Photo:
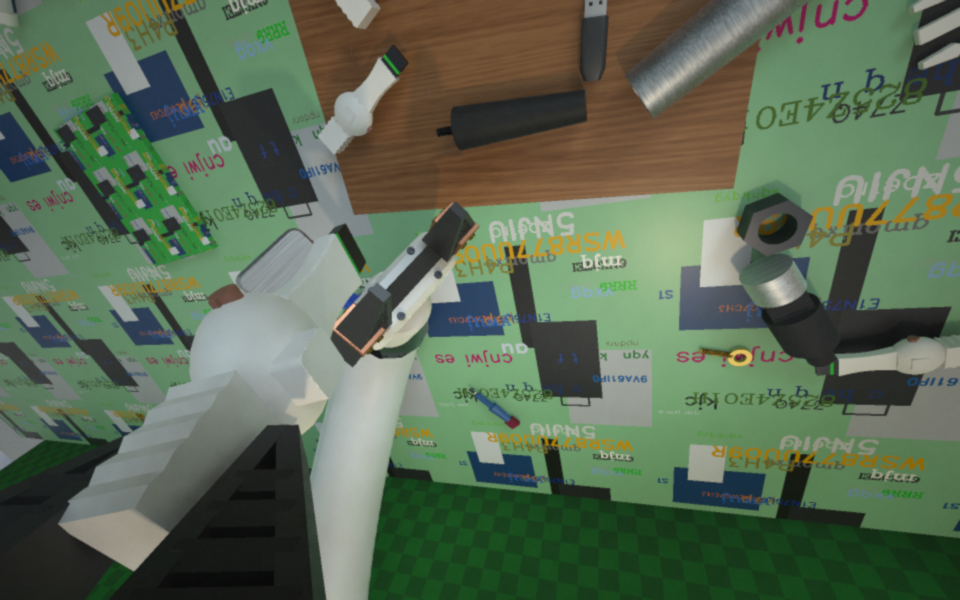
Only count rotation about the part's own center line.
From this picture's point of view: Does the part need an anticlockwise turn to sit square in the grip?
No
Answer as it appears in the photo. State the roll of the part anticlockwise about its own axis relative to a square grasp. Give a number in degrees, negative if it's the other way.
17
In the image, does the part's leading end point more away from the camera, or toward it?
Away
